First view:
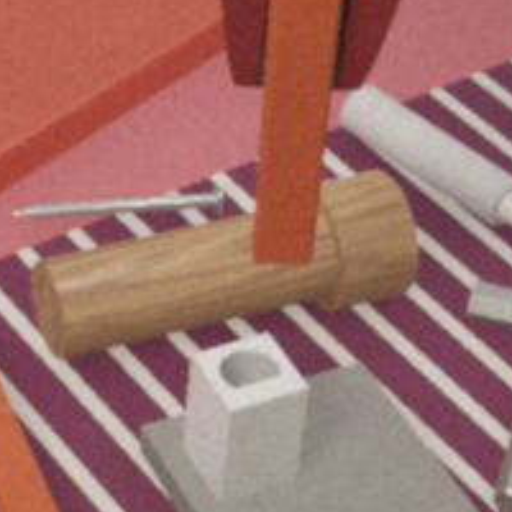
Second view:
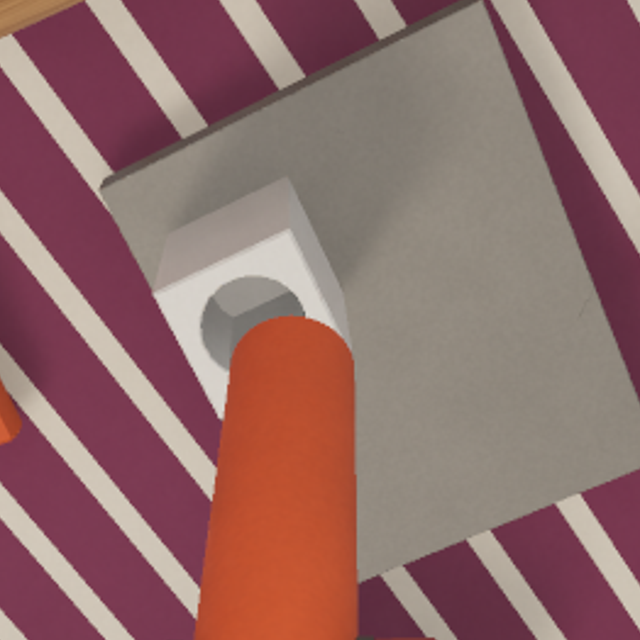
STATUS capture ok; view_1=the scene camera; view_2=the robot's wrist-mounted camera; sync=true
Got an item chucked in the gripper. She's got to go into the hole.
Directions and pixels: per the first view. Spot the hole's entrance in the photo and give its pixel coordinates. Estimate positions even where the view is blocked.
(250, 370)
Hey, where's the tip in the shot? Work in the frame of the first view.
(282, 253)
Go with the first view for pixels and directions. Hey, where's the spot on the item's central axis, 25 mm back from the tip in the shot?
(289, 171)
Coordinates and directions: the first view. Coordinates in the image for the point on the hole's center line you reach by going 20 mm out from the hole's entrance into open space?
(258, 299)
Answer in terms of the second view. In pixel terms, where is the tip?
(292, 367)
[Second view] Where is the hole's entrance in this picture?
(253, 328)
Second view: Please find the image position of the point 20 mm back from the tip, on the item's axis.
(285, 478)
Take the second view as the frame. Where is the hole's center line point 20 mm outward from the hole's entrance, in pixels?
(251, 386)
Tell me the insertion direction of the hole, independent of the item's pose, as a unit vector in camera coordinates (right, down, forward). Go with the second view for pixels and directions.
[0.03, -0.44, 0.90]
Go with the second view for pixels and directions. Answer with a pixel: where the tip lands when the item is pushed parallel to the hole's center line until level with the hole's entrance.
(289, 286)
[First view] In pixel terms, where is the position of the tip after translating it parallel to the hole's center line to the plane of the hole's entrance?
(269, 353)
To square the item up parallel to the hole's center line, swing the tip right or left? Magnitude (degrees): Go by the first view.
1.2° left
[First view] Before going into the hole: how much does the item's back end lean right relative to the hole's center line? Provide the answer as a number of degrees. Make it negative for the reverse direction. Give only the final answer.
-1.2
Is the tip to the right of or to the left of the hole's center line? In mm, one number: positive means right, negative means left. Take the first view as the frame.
3.7
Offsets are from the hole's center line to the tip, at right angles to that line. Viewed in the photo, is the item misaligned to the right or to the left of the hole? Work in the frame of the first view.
Right
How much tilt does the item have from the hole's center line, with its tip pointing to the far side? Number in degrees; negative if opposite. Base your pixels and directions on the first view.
10.1
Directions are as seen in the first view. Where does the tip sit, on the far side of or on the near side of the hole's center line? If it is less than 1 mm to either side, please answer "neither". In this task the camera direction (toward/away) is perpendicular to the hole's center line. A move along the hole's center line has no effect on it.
far side
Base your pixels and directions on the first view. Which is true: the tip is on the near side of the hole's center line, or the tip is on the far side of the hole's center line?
far side
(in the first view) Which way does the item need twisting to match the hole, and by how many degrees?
Counterclockwise, 24.3°
